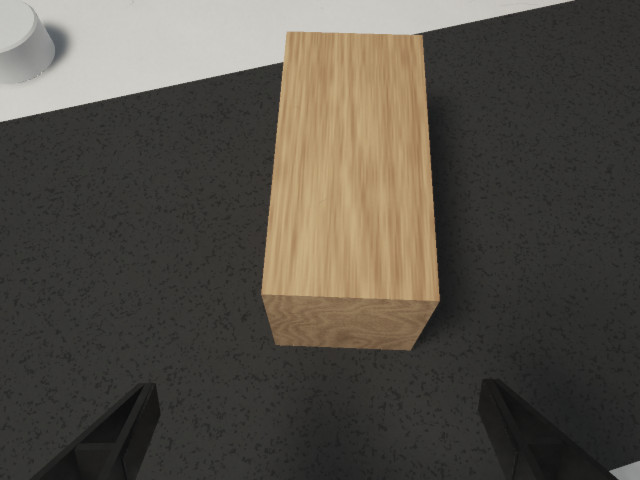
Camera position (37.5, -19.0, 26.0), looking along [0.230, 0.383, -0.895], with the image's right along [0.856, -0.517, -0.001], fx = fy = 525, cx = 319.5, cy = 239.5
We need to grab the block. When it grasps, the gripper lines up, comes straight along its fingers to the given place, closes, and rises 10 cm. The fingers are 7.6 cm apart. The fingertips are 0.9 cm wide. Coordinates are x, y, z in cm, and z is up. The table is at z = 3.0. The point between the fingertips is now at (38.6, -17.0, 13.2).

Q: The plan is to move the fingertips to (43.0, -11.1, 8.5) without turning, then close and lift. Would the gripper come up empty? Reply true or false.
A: false

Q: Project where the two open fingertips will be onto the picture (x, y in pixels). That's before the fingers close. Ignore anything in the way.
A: (237, 221) and (438, 218)
